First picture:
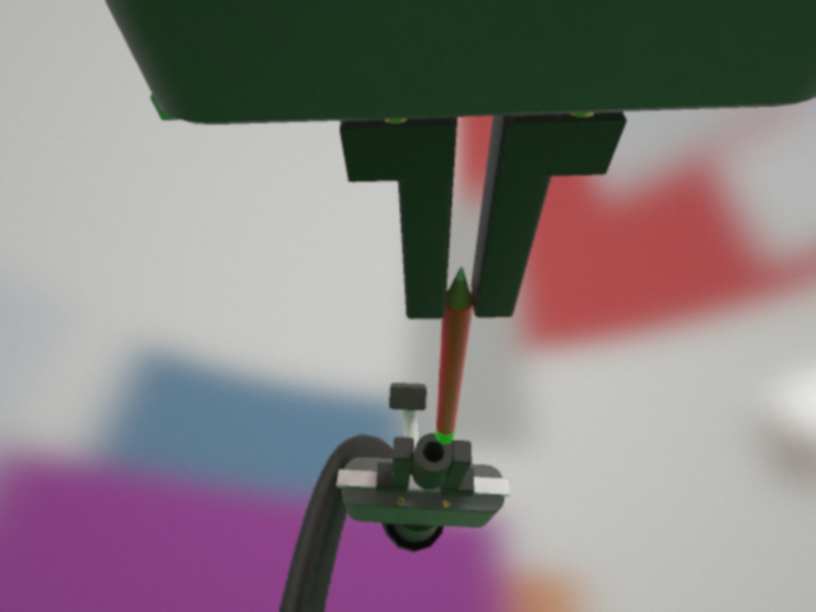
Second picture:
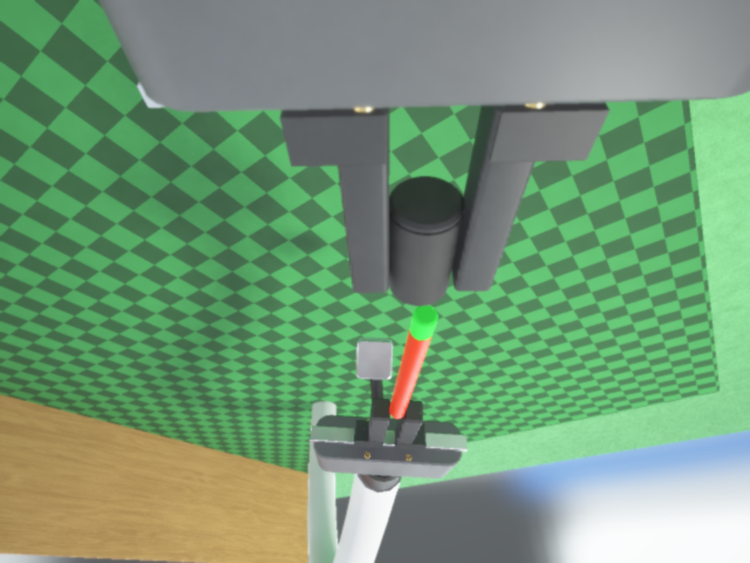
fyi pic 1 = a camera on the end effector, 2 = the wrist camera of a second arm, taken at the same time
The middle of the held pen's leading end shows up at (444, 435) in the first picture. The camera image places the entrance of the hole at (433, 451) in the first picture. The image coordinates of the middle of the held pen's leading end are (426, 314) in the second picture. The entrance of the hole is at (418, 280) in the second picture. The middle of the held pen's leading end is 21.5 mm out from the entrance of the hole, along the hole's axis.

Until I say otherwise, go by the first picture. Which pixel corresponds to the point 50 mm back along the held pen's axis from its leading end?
(448, 399)
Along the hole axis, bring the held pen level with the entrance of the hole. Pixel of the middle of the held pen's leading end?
(441, 447)
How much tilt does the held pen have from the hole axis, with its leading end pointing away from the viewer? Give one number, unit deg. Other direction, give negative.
2
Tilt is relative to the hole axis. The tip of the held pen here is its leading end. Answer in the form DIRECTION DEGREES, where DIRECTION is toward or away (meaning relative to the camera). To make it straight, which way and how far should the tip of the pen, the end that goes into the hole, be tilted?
toward 2
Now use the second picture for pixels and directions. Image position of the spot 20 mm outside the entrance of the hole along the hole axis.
(415, 307)
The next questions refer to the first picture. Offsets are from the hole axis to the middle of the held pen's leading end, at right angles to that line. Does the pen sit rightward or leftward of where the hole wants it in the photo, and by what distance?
Rightward, 3.5 mm
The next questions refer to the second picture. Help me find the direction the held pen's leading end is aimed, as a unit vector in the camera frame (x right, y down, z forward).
[0.05, -0.56, -0.83]
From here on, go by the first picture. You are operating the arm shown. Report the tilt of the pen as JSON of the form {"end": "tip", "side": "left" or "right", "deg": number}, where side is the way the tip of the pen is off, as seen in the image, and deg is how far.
{"end": "tip", "side": "right", "deg": 4}
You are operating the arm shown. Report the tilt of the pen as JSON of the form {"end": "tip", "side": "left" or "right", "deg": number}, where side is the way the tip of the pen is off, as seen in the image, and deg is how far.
{"end": "tip", "side": "right", "deg": 4}
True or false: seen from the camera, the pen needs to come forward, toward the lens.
True
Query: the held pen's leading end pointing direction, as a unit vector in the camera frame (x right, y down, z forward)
[0.03, 0.58, 0.82]
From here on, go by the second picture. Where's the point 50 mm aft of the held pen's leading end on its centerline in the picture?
(411, 361)
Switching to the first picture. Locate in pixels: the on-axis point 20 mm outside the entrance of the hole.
(436, 440)
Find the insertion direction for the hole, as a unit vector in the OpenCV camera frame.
[-0.04, 0.58, 0.81]
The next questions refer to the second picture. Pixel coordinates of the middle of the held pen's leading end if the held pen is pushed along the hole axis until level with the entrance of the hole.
(430, 286)
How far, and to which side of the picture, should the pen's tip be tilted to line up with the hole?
4° to the left
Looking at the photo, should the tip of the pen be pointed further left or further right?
It should be pointed further left.
